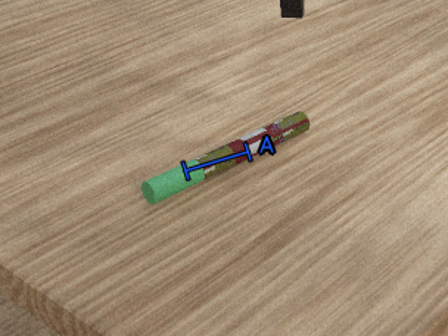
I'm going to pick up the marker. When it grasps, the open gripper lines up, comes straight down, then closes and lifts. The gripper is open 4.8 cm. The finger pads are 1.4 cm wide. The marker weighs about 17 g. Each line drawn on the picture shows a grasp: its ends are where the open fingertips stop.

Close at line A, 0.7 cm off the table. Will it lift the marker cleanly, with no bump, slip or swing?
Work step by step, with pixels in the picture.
Open fingertips: (185, 170) and (247, 151)
Way in: a finger hits the marker at (182, 167).
Answer: No.
